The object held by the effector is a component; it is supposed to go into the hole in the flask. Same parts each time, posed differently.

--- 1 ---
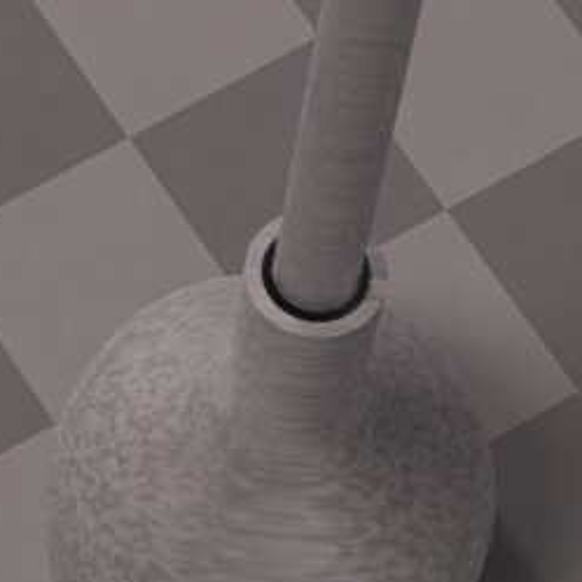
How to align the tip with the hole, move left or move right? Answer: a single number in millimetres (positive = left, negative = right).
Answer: 0.0

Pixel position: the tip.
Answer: (316, 272)

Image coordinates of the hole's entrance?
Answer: (316, 273)

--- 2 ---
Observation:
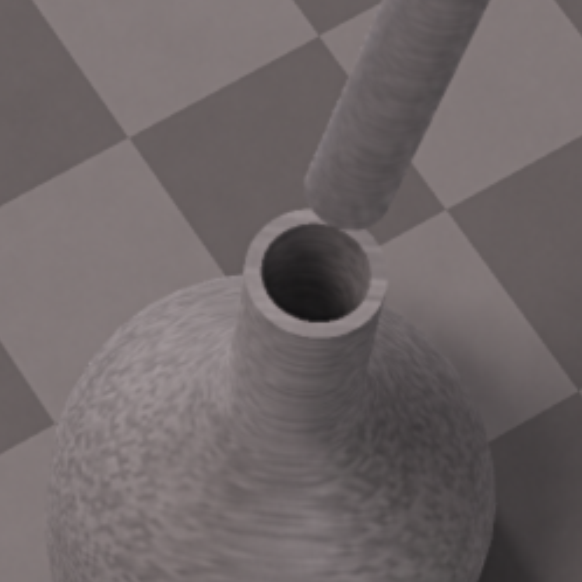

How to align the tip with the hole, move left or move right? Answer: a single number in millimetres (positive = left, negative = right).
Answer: +1.8

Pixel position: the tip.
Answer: (348, 189)

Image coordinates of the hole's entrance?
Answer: (316, 273)

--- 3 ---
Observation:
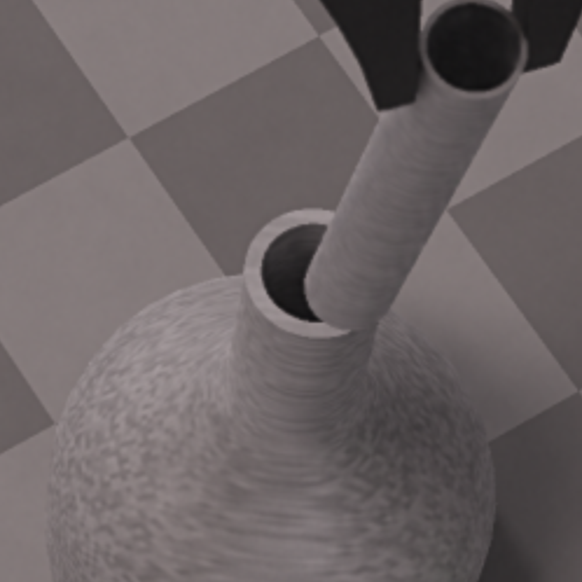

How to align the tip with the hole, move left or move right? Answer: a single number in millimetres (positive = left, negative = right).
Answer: +4.4

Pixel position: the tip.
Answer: (349, 287)

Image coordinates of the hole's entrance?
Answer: (316, 273)
